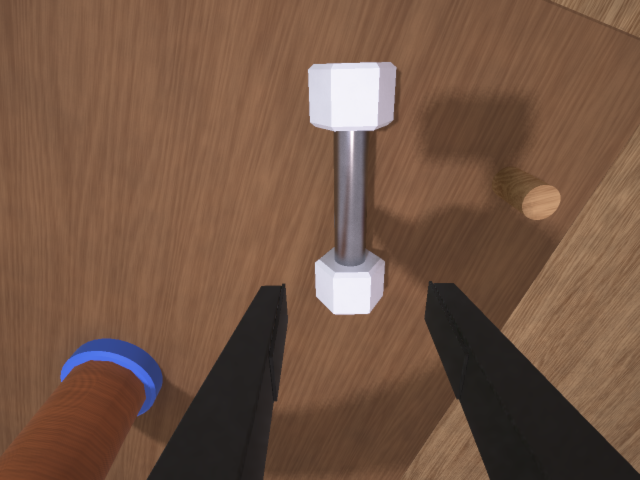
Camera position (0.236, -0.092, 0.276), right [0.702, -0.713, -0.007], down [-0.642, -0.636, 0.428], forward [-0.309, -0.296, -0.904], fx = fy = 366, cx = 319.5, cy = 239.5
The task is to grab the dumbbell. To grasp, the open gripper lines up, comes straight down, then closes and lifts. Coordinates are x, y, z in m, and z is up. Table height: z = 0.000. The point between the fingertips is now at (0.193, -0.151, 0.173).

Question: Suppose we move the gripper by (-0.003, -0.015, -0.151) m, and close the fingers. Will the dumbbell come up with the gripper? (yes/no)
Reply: yes

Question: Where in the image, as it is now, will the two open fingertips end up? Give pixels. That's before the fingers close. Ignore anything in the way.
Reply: (317, 195) and (382, 194)

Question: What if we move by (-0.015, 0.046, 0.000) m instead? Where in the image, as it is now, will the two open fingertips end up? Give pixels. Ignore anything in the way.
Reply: (146, 245) and (296, 242)

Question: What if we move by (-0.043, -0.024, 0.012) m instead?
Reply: (252, 428) and (381, 426)

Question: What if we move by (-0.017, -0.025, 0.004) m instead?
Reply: (305, 377) and (435, 376)

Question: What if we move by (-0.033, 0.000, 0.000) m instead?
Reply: (226, 355) and (354, 353)
